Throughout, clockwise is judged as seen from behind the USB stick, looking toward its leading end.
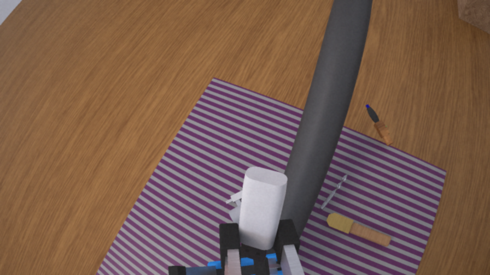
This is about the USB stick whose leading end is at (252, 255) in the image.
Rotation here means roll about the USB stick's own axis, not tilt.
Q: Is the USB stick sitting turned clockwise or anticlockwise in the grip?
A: clockwise
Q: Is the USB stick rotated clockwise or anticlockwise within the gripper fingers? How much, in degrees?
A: clockwise, 25°
